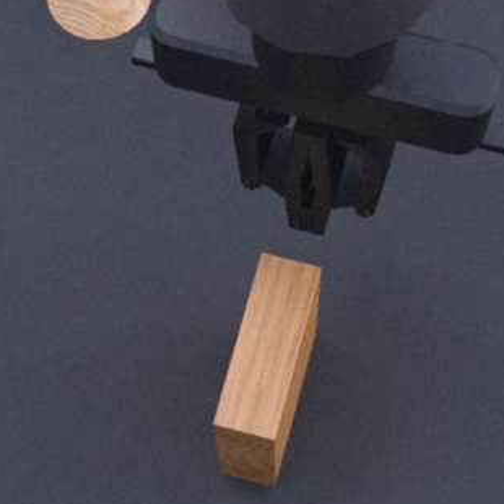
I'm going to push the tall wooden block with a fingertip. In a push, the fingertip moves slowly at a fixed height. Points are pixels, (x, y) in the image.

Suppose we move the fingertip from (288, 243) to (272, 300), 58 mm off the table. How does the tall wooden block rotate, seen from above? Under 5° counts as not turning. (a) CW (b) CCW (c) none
c
